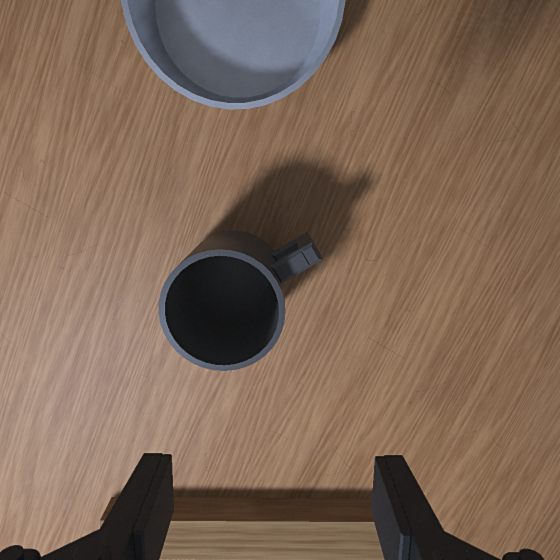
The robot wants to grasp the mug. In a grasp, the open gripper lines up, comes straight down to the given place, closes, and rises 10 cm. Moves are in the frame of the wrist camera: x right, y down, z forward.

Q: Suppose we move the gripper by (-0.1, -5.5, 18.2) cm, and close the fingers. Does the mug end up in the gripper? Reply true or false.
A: true

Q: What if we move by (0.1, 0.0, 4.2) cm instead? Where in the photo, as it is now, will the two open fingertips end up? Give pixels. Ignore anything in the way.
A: (201, 433) and (352, 434)

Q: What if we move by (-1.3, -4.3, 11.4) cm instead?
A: (196, 304) and (304, 305)

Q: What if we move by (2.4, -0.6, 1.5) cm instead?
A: (262, 442) and (441, 444)
